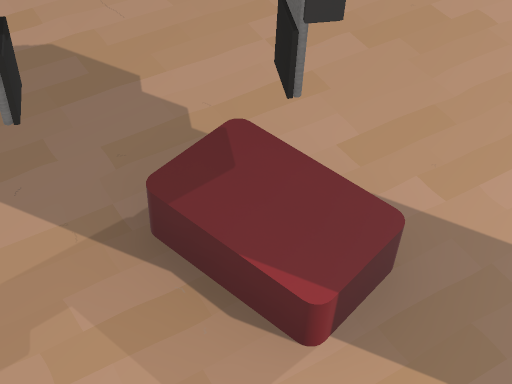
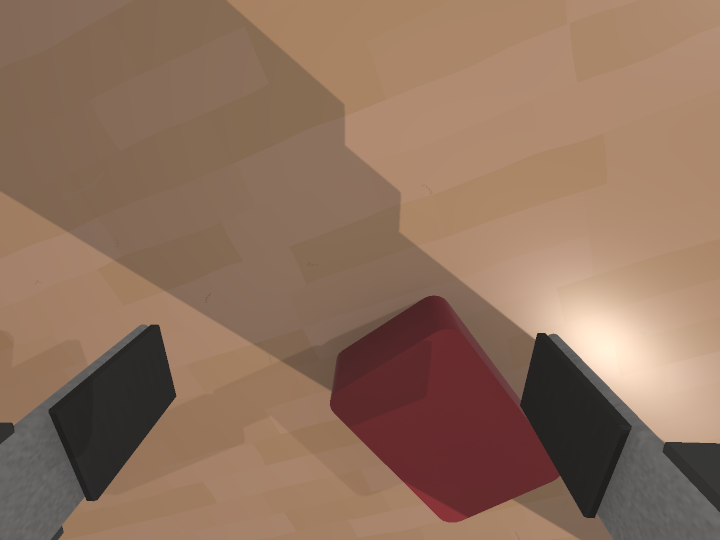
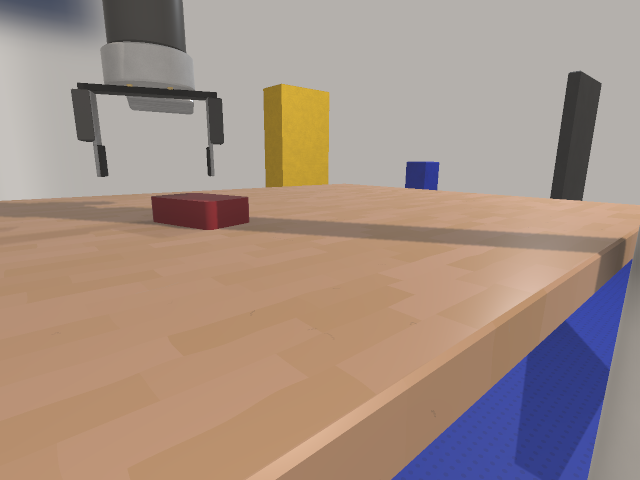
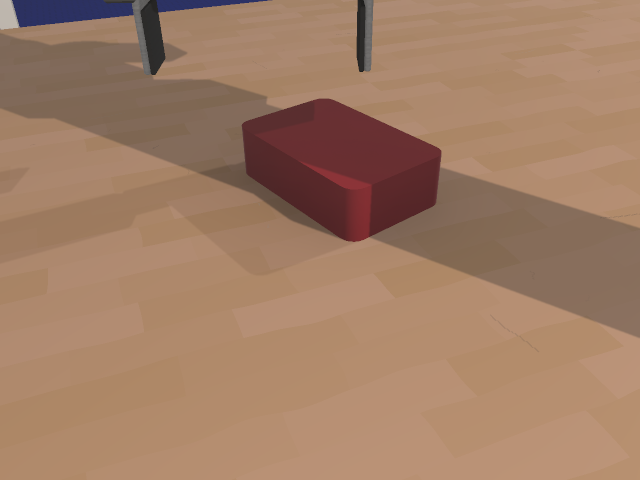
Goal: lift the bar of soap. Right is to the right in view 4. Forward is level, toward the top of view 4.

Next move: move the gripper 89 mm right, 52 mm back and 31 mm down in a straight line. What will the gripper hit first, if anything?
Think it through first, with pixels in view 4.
Path of the gripper's tip: (259, 65) to (456, 171)
Height above the table: 42 mm to 11 mm
After 61 mm, a finger hits the bar of soap at (261, 135).
Answer: The bar of soap
